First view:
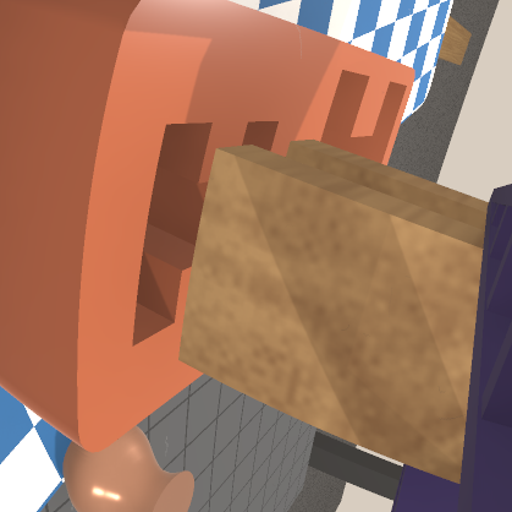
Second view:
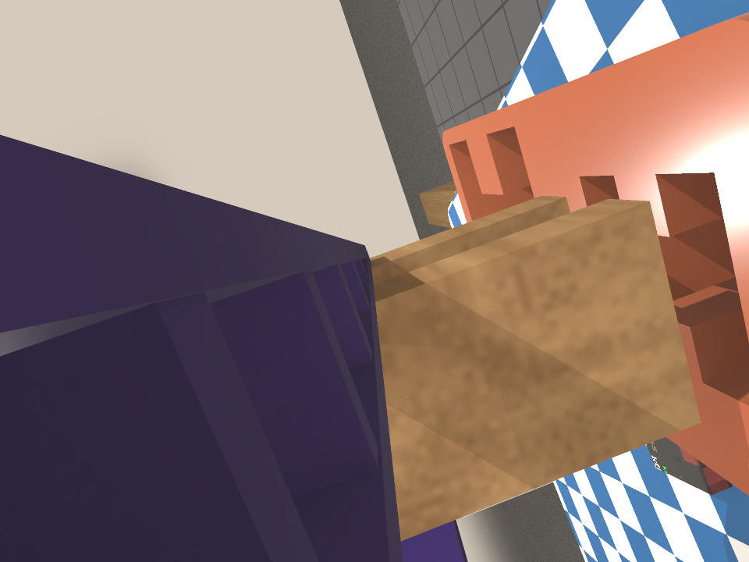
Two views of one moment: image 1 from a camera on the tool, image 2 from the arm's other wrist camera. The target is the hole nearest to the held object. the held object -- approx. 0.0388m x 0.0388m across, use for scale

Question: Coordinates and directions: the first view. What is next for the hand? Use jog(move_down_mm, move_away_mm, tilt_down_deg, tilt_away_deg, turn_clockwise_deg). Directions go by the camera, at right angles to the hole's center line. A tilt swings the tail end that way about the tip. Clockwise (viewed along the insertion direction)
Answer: jog(0.3, -0.7, 0, 0, 0)
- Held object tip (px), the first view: (248, 238)
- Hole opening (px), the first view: (208, 222)
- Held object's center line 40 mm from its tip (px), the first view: (438, 315)
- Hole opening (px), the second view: (657, 276)
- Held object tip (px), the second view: (610, 293)
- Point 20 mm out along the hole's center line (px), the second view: (562, 312)
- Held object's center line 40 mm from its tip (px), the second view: (418, 365)
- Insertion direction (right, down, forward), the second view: [0.94, -0.34, 0.05]
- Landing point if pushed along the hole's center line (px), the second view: (654, 276)
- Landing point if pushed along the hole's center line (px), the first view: (209, 221)
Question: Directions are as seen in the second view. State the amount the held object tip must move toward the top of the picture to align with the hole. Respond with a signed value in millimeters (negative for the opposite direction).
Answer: 0
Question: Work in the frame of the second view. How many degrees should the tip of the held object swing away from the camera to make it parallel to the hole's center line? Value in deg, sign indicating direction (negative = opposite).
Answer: 0
